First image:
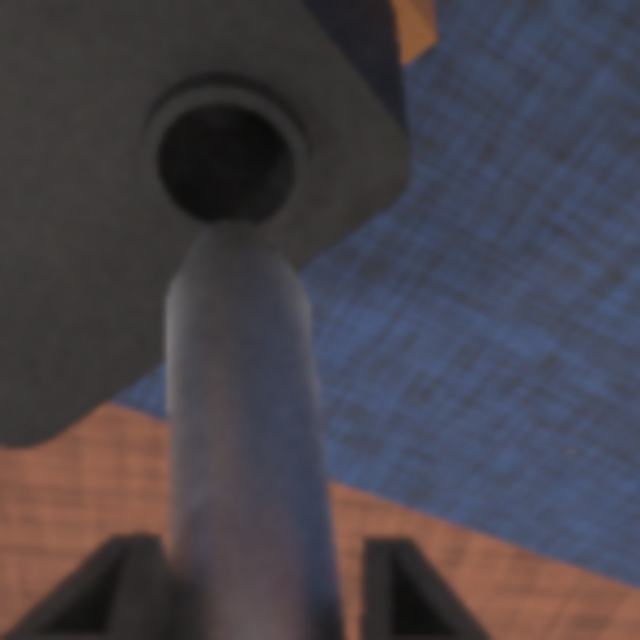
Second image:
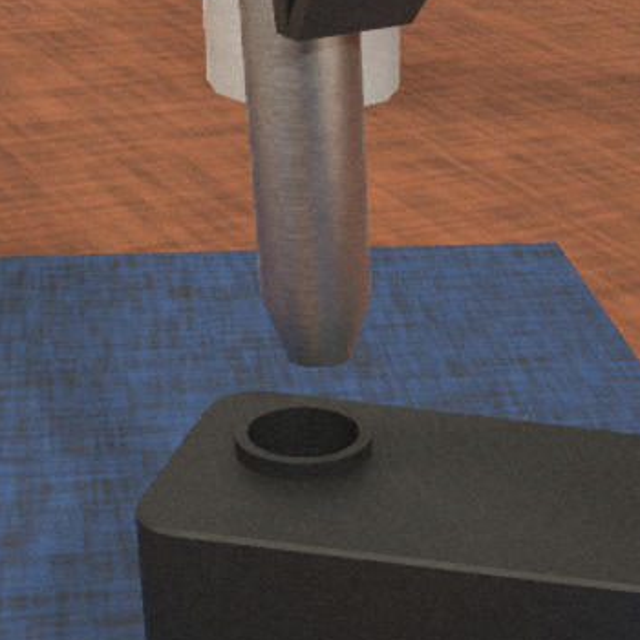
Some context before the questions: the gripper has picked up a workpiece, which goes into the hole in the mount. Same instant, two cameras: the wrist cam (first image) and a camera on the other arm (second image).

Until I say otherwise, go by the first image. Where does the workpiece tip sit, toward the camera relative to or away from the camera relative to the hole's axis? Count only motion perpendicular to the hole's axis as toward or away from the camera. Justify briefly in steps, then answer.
The first image: leading end at (234, 255), hole at (226, 169)
The second image: leading end at (319, 355), hole at (303, 431)
Let g be the gap along the axis, d the offset away from the first image's camera, and s the offset to the right in the first image
s ≈ 1.2 mm
In the first image it looks 7.8 mm out along the axis: 0.55 g + 0.83 d - 0.01 s = 7.8
In the second image it looks 9.5 mm out along the axis: 0.89 g + 0.22 d + 0.4 s = 9.5
Solving: g = 9.3 mm, d = 3.2 mm
Final answer: Away
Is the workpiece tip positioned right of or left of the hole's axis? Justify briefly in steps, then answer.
Leading end at (234, 255), hole at (226, 169)
Gap along the axis ≈ 9.4 mm
Pushed straight in, it lands at (237, 198)
Its miss has a component of 11.9 px right
Scale that way ≈ 9.88 px/mm
Offset = 11.9 / 9.88 = 1.2 mm
Final answer: Right
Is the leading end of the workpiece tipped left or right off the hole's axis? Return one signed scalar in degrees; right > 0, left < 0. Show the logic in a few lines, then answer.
Leading end at (234, 255)
30 mm back along its center line: (249, 483)
If it were straight, that would be at (225, 483)
The difference has a component of 23.7 px right
At about 11.96 px/mm, that's 23.7 / 11.96 = 2.0 mm
Its back end leans asin(2.0 / 30) = 4° that way, so its leading end points left
Final answer: -4
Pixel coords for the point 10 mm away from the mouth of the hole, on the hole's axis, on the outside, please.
(223, 231)
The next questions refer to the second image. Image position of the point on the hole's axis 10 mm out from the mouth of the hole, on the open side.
(302, 359)
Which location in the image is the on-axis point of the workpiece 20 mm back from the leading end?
(310, 198)
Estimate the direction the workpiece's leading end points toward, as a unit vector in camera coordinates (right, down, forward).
[-0.04, 0.88, 0.47]
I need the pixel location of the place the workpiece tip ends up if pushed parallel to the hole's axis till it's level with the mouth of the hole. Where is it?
(320, 422)
